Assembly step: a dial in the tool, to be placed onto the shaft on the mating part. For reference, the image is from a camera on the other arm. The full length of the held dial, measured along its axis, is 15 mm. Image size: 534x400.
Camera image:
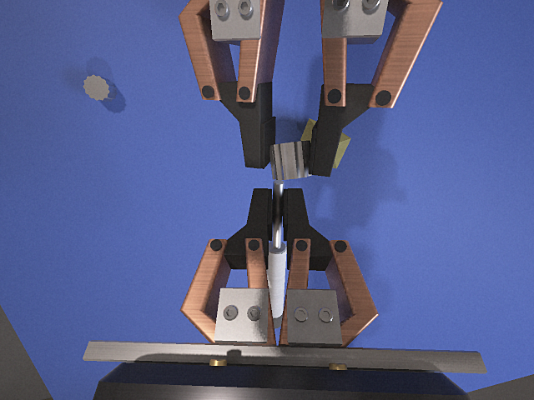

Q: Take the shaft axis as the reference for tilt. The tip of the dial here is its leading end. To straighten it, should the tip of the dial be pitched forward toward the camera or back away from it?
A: The tip should be pitched back away from the camera.
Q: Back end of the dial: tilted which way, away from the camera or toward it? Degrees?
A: Away from the camera, 17.0°
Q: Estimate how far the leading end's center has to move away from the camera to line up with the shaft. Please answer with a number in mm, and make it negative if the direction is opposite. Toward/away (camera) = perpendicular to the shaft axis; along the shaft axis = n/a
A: 1.2
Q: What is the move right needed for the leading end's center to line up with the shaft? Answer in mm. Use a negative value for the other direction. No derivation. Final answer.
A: -6.3
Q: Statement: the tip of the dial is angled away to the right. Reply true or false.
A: true
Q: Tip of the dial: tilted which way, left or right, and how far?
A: 9.0° to the right
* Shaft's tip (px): [278, 181]
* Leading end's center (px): [292, 176]
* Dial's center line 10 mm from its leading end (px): [290, 154]
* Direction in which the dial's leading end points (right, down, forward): [0.13, 0.97, 0.19]
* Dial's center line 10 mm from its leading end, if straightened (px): [293, 155]
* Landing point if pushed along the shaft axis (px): [292, 183]
